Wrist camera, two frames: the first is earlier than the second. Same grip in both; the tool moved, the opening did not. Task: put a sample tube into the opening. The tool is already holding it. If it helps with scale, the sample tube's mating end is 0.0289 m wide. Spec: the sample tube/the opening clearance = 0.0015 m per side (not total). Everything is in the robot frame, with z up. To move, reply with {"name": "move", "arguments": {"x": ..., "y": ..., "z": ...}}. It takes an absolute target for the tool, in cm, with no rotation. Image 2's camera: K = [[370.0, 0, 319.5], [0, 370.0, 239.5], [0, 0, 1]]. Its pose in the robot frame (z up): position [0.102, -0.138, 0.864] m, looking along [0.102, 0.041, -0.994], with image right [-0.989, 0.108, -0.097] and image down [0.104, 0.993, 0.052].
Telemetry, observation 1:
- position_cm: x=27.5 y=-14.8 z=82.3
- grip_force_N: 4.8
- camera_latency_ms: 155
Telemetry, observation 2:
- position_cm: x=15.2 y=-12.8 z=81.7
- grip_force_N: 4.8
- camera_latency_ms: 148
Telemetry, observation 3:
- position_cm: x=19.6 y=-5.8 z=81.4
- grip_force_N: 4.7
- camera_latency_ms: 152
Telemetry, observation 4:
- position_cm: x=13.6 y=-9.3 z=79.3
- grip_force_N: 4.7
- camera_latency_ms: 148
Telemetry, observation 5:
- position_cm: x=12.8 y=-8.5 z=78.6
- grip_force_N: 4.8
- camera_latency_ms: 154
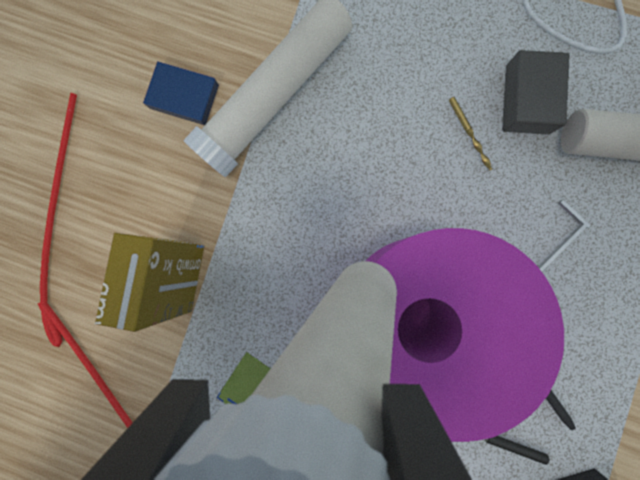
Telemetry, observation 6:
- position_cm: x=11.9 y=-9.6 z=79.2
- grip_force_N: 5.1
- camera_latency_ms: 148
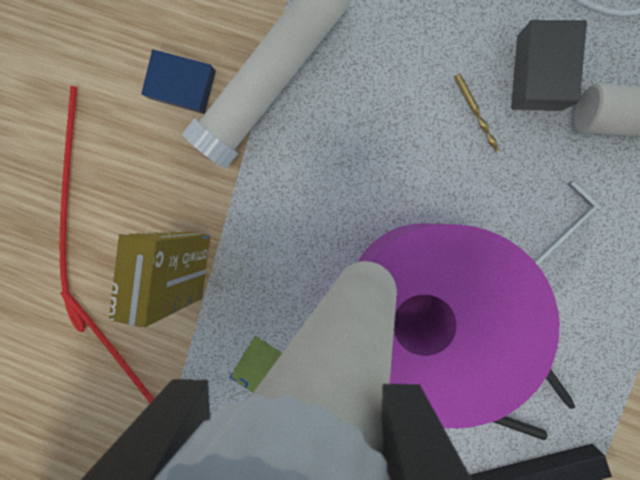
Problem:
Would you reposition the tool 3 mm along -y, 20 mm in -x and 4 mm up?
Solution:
{"name": "move", "arguments": {"x": 9.9, "y": -9.9, "z": 79.6}}
